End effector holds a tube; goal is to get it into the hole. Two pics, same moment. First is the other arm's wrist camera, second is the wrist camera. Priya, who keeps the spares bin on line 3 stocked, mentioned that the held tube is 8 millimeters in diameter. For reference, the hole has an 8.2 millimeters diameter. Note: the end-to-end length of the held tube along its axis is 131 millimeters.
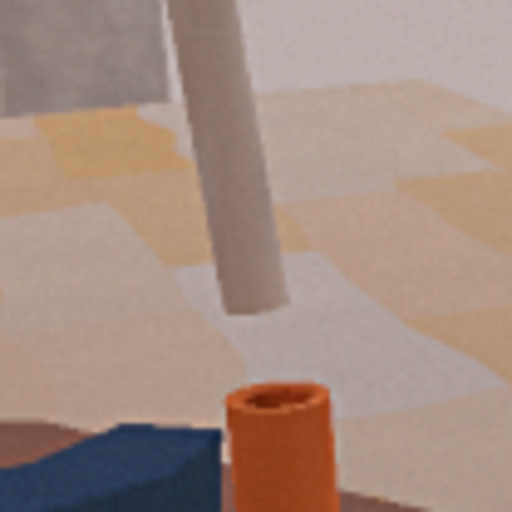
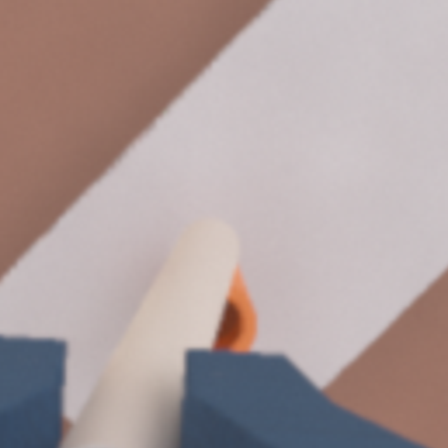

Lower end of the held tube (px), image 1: (256, 305)
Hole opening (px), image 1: (277, 395)
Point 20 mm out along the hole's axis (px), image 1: (262, 225)
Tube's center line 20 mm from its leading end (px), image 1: (226, 140)
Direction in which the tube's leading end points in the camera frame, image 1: [0.13, 0.92, 0.36]
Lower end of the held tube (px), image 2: (208, 248)
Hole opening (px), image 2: (211, 325)
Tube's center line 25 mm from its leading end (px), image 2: (197, 275)
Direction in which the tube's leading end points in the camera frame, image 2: [0.12, -0.19, 0.97]
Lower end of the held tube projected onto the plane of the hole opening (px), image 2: (206, 241)
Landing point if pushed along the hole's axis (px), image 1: (262, 370)
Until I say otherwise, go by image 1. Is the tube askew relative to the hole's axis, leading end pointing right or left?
Right
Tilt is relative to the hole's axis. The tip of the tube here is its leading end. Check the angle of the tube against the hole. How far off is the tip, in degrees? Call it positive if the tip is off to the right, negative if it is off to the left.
+5°
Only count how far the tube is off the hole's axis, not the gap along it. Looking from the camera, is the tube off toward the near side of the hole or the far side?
Far side
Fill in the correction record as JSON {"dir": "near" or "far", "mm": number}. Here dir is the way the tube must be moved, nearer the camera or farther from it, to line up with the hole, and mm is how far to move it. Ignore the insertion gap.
{"dir": "near", "mm": 11.3}
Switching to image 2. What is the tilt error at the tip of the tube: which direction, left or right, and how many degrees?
Right, 5°
